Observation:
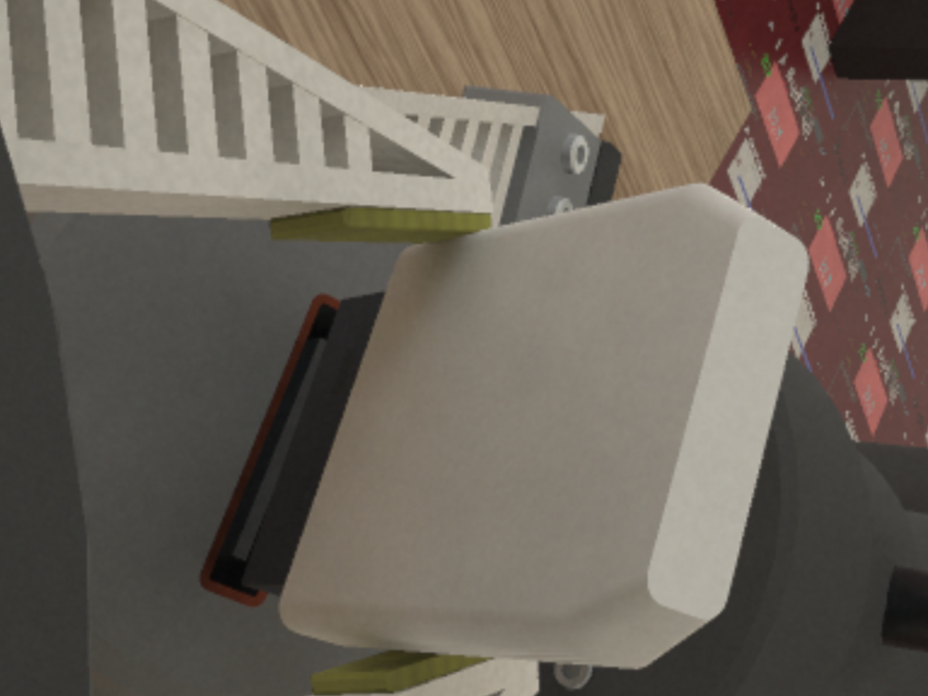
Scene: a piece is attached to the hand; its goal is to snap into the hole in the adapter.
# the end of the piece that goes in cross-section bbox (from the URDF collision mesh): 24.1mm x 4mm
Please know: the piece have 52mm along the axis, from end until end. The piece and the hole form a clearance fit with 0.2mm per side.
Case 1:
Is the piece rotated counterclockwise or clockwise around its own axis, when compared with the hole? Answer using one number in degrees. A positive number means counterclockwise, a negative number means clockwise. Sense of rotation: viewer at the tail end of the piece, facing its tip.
4
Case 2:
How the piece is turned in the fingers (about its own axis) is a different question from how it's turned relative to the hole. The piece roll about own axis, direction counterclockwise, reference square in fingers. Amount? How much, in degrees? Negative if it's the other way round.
-26
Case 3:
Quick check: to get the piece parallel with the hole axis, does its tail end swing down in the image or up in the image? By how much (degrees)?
0°
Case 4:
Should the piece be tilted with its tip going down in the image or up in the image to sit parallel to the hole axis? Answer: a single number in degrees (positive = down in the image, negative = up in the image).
0
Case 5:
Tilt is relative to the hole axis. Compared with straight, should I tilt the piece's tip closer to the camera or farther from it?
Closer to the camera.
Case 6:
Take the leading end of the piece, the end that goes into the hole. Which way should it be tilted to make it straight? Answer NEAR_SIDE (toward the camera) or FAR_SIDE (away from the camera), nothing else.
NEAR_SIDE
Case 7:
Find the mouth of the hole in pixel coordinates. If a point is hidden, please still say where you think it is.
(289, 445)
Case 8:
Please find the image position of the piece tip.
(313, 445)
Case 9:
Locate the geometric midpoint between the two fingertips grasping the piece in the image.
(476, 431)
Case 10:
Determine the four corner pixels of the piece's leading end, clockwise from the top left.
(340, 298), (382, 317), (285, 598), (238, 584)
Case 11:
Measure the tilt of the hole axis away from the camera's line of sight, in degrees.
31°
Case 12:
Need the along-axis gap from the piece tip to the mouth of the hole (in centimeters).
0.36 cm
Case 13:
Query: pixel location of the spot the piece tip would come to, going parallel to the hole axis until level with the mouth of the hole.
(289, 447)
